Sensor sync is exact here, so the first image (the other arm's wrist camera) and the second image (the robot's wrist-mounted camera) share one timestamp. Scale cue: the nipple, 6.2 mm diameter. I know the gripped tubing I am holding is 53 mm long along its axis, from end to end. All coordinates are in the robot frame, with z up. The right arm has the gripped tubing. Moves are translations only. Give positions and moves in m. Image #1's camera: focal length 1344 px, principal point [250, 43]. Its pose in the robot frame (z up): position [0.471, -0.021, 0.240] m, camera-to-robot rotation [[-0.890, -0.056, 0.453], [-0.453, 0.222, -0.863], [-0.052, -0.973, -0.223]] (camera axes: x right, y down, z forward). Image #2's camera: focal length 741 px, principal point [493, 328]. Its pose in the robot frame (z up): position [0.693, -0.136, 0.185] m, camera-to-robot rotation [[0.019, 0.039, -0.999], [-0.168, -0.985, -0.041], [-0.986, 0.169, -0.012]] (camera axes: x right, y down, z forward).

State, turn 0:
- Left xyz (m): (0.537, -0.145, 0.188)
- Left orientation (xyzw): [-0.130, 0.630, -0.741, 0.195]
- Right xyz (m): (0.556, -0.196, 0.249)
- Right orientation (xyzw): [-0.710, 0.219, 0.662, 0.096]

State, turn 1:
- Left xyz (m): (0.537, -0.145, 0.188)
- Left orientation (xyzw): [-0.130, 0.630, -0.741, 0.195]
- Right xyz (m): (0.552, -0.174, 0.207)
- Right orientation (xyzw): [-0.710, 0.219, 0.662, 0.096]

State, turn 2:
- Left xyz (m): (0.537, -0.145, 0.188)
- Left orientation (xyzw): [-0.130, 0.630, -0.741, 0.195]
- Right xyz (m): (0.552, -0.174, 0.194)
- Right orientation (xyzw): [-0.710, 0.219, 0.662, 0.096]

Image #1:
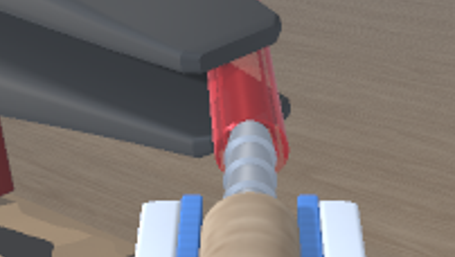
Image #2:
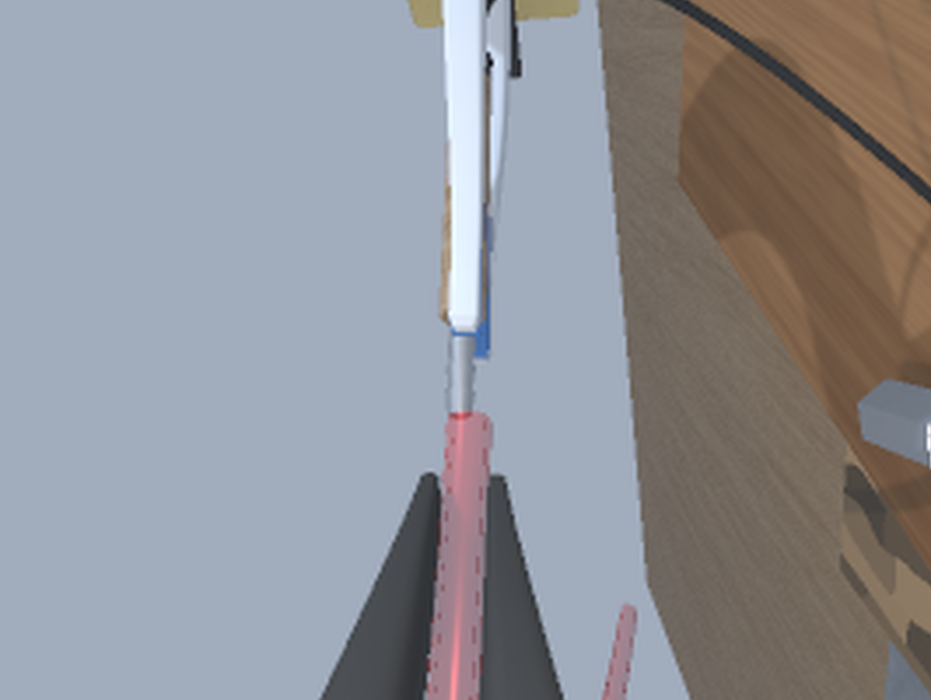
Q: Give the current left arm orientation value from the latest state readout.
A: [-0.130, 0.630, -0.741, 0.195]
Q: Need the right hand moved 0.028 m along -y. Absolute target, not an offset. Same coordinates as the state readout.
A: (0.552, -0.202, 0.194)
